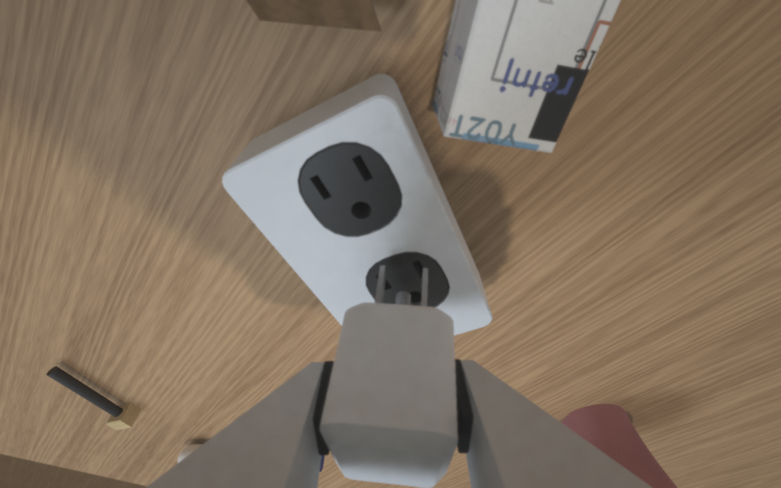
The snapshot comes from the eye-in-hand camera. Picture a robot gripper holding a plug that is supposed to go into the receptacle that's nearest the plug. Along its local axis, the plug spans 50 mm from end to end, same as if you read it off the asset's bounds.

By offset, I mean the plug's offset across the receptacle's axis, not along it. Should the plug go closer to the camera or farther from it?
Farther
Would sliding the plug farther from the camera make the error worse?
No
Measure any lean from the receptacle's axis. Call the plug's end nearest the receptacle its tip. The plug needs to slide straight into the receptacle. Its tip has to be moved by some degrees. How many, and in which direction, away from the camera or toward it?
8 degrees, away from the camera.
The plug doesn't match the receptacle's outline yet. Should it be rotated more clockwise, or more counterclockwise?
It should be rotated more counterclockwise.
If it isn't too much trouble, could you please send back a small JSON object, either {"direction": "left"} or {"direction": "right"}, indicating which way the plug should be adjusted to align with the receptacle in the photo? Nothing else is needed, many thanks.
{"direction": "right"}
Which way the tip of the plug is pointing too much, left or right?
It points too much to the right.
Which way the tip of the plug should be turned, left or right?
It should be turned to the left.
